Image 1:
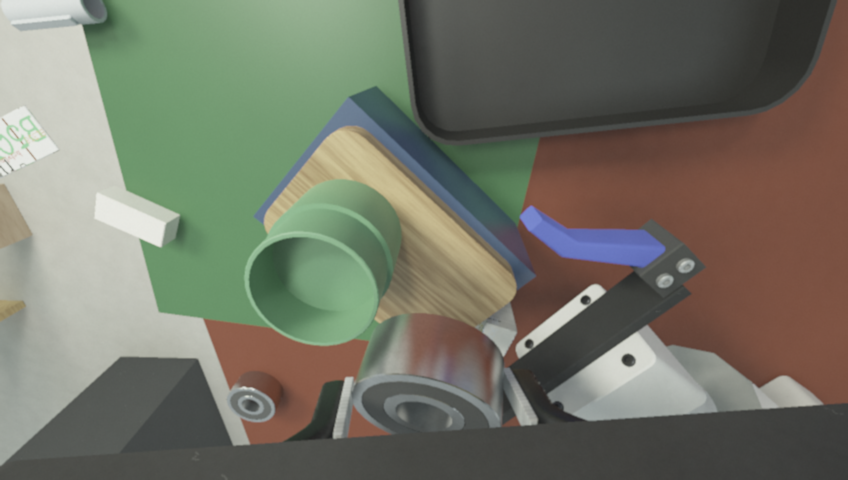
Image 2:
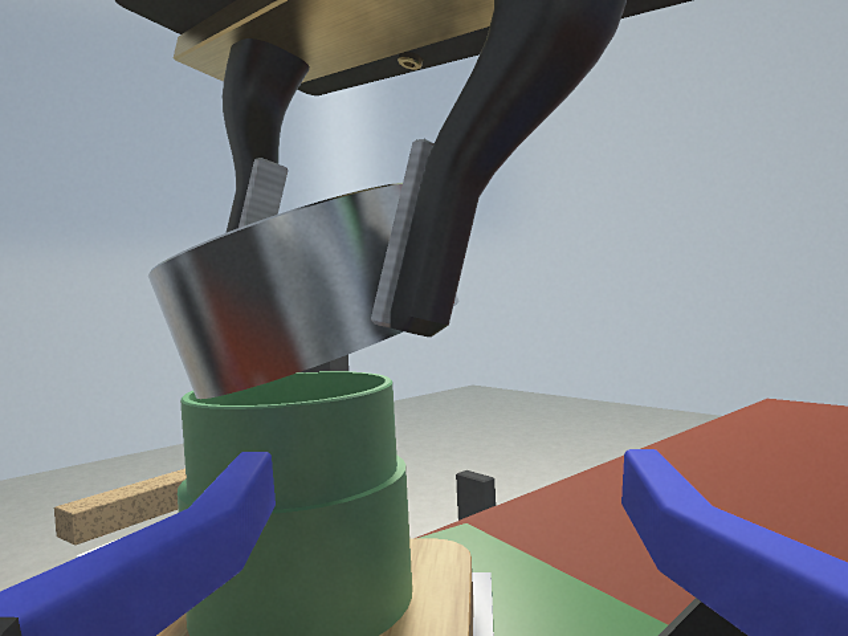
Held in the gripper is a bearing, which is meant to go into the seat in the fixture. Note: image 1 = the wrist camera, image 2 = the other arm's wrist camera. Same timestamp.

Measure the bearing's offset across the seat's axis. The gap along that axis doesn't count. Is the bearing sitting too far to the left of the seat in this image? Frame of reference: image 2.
No
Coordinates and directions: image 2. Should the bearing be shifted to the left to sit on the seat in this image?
Yes
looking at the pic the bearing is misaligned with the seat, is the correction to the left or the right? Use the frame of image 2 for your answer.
to the left
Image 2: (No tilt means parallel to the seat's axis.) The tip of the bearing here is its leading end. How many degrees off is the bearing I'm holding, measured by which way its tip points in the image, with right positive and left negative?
17°
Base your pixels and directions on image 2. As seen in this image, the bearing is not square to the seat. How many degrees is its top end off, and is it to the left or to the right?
17 degrees, to the left
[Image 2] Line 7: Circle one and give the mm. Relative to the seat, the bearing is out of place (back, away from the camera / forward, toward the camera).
Forward, toward the camera, 44.7 mm
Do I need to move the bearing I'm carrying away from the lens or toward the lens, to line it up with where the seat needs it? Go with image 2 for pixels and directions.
I need to move it away from the lens.
